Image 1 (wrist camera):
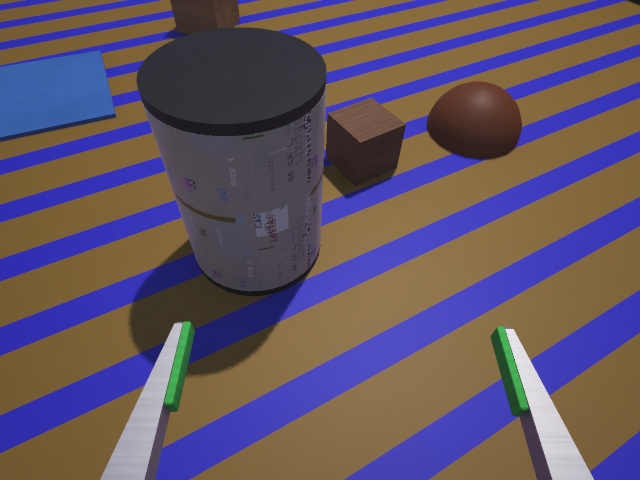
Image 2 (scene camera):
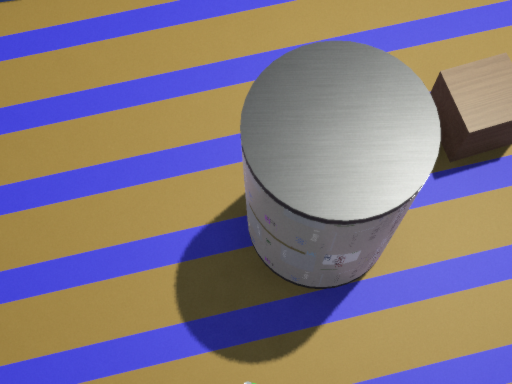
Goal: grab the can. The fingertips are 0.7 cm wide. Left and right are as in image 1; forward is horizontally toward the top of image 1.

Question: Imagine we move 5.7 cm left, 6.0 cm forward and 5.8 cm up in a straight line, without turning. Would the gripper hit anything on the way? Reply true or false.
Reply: false
